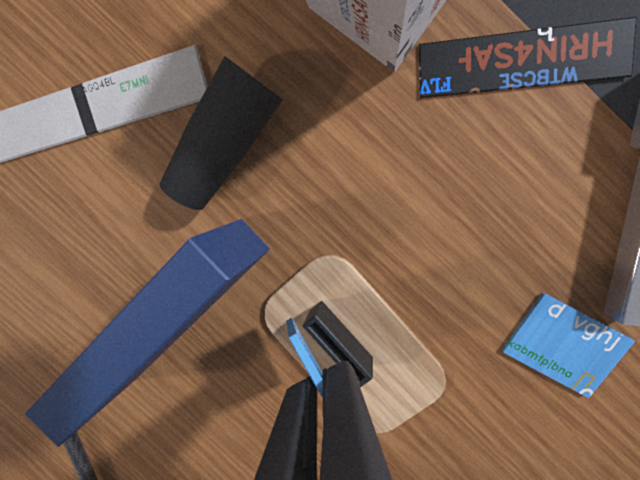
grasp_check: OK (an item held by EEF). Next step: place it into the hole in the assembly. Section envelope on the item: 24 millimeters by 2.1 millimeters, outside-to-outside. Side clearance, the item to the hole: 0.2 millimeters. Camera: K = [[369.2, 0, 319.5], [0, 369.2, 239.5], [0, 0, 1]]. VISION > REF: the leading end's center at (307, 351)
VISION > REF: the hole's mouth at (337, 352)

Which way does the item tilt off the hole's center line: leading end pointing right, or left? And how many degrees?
Left, 10°
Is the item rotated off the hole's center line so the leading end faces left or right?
Left
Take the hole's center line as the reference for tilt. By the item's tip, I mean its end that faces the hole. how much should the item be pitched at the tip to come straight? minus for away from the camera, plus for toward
+20°
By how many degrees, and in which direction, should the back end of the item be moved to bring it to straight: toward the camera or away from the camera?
20°, away from the camera
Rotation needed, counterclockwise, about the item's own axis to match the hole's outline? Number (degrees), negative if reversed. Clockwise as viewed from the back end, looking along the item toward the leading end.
+12
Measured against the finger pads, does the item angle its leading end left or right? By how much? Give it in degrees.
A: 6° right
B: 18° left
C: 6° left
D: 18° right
B
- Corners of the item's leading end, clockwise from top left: (285, 320), (291, 317), (328, 382), (322, 386)
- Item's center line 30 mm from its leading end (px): (316, 377)
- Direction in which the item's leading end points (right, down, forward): [-0.11, 0.09, 0.99]
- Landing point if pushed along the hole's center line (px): (308, 348)
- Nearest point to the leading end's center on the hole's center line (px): (336, 355)
